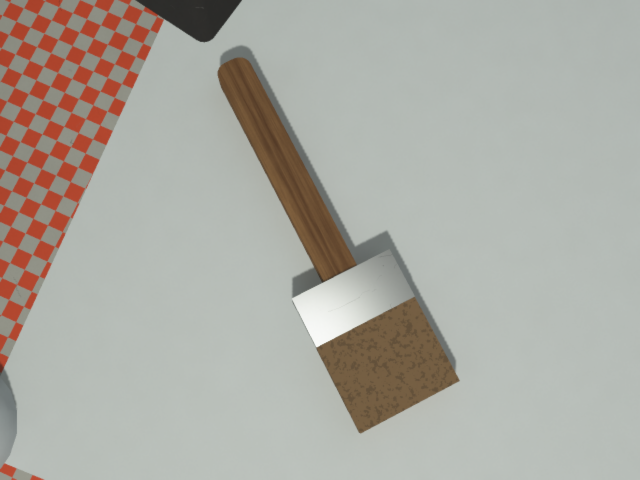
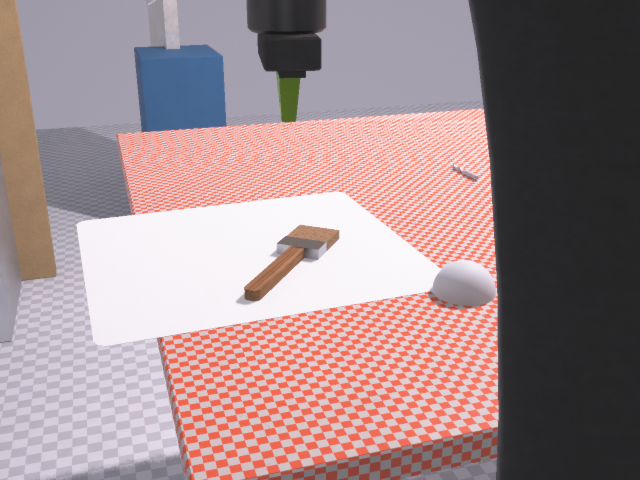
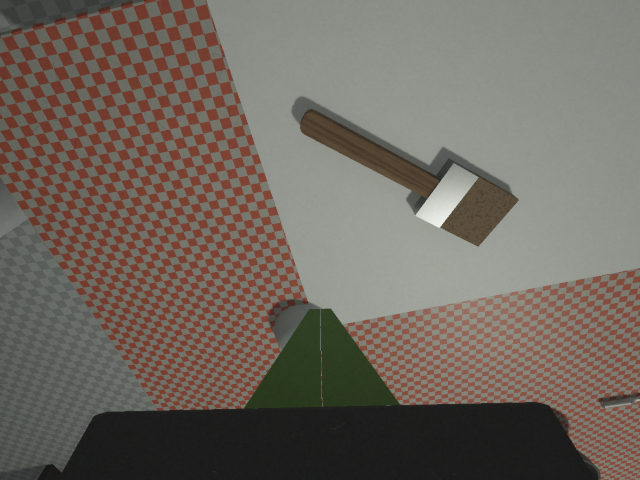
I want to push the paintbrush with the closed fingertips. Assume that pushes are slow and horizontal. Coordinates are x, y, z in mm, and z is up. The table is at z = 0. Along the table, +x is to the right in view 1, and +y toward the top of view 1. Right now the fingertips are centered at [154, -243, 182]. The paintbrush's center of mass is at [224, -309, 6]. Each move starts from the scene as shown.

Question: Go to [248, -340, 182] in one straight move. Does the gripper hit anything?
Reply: No.

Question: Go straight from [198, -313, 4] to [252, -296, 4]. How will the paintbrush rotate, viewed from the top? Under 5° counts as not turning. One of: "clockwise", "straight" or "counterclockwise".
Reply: clockwise

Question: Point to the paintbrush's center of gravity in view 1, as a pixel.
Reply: [338, 271]

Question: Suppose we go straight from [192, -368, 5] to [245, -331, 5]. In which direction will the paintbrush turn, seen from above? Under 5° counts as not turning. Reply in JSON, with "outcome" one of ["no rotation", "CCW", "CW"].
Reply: {"outcome": "CCW"}

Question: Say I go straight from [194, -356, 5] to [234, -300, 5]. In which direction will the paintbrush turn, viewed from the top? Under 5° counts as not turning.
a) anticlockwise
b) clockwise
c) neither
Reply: a

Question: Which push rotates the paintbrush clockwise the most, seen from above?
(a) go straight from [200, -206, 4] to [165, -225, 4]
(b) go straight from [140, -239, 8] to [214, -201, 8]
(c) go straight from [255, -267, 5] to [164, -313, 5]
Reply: (b)

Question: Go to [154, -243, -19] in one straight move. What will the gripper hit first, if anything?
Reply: The table

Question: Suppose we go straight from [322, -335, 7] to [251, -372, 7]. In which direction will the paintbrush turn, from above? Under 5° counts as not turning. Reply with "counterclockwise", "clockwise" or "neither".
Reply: clockwise

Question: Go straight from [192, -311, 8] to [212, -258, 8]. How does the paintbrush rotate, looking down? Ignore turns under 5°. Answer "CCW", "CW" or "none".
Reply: CW

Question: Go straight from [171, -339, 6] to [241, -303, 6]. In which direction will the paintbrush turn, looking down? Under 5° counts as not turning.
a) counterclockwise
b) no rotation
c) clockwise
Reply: a

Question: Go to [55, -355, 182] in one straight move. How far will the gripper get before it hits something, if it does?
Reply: All the way

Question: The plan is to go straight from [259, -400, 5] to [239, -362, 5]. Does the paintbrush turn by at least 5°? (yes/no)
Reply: no
